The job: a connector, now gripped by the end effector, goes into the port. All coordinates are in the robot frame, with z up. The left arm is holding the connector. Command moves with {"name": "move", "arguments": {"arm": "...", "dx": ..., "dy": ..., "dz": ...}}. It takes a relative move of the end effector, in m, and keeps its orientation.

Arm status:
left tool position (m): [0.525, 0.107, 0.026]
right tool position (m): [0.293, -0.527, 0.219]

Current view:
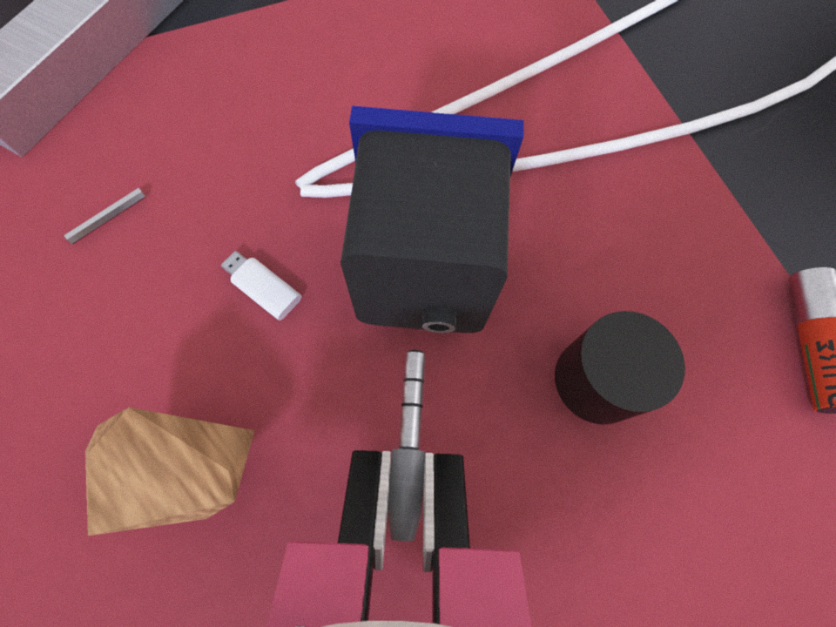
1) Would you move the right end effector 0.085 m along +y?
{"name": "move", "arguments": {"arm": "right", "dx": 0.000, "dy": 0.085, "dz": 0.000}}
